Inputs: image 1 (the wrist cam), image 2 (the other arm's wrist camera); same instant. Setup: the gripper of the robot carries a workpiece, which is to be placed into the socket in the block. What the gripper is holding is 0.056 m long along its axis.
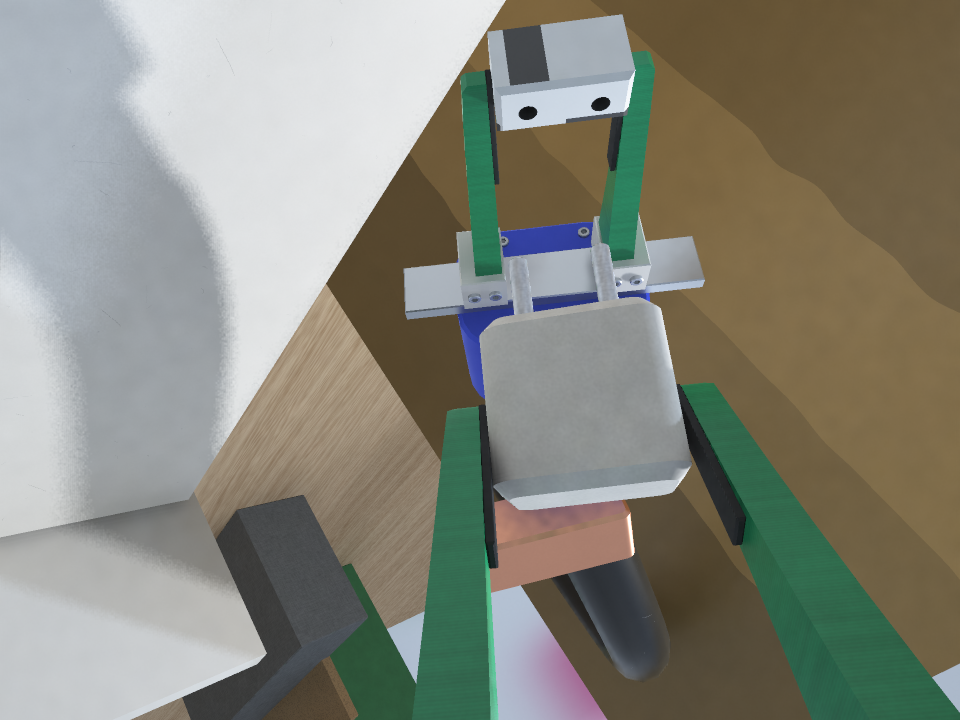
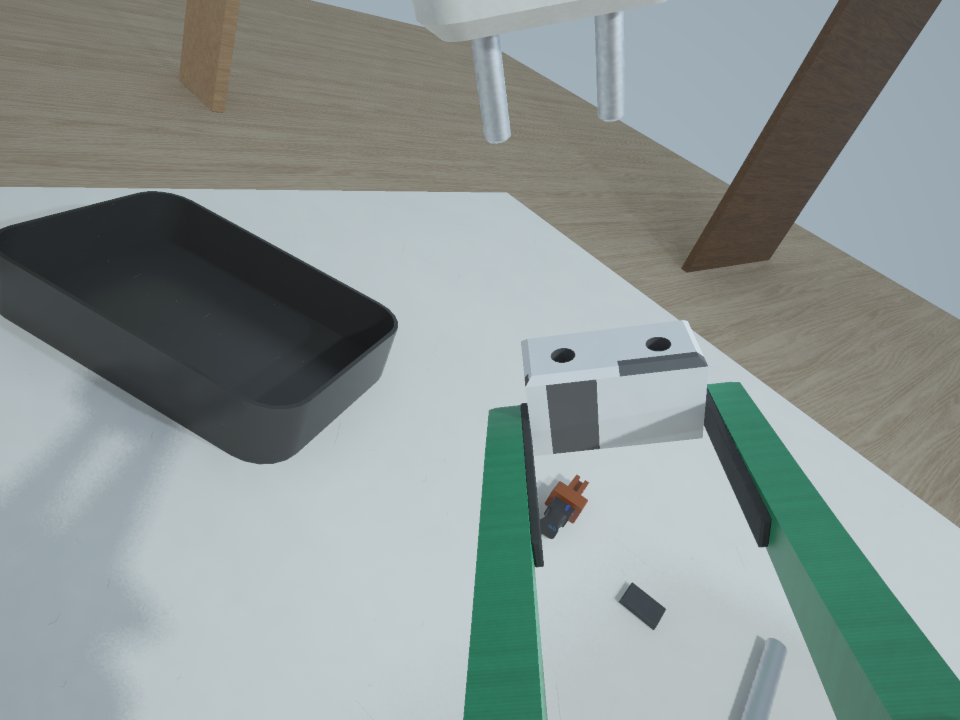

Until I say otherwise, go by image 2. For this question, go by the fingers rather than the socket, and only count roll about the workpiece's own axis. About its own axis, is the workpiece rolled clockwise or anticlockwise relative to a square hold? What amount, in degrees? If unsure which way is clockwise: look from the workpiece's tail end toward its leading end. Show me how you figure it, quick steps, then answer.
Across its leading end, its midline runs from (485, 141) to (623, 115)
Square in the fingers, that would run from (485, 139) to (625, 118)
So it's rolled about 6° anticlockwise
=> anticlockwise, 6 degrees
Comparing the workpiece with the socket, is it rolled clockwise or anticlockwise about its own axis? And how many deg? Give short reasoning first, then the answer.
Across its leading end, its midline runs from (485, 141) to (623, 115)
Matched to the socket, that would run from (485, 139) to (625, 118)
So it's rolled about 6° anticlockwise
=> anticlockwise, 6 degrees
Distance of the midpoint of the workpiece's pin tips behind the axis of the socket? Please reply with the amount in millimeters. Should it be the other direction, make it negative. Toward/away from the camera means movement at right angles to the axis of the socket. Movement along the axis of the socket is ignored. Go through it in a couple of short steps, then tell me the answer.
Image 2: leading end at (554, 128), socket at (610, 349)
Image 1: leading end at (558, 253), socket at (564, 108)
Let g be the gap along the axis, d the offset away from image 2's camera, and s the offset to the right in image 2
s ≈ -7.9 mm
In image 2 it looks 36.8 mm out along the axis: 0.8 g + 0.6 d + 0.02 s = 36.8
In image 1 it looks 30.6 mm out along the axis: 0.75 g - 0.64 d + 0.18 s = 30.6
Solving: g = 44.6 mm, d = 2.2 mm
=> 2.2
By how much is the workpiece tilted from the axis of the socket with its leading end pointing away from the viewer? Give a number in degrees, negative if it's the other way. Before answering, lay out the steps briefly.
Leading end at (554, 128)
10 mm back along its center line: (549, 65)
If it were straight, that would be at (549, 64)
The difference has a component of 0.6 px toward the viewer
At about 1.71 px/mm, that's 0.6 / 1.71 = 0.4 mm
Its tail end leans asin(0.4 / 10) = 2° that way, so its leading end points away from the viewer
=> 2
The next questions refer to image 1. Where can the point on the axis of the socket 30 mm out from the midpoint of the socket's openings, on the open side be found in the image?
(580, 204)
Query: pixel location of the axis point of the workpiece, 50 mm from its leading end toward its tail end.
(589, 466)
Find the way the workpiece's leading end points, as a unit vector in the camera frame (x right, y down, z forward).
[-0.08, -0.93, 0.35]
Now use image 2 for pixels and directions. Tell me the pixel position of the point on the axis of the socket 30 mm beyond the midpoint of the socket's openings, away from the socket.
(606, 211)
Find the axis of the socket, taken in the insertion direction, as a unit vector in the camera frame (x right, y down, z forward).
[0.15, 0.79, 0.60]
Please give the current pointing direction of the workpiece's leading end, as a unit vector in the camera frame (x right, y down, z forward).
[0.15, 0.77, 0.62]
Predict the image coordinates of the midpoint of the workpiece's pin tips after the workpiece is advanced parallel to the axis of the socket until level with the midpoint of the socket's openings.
(570, 345)
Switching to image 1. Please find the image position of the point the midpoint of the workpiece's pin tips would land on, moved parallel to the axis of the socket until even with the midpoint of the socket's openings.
(535, 104)
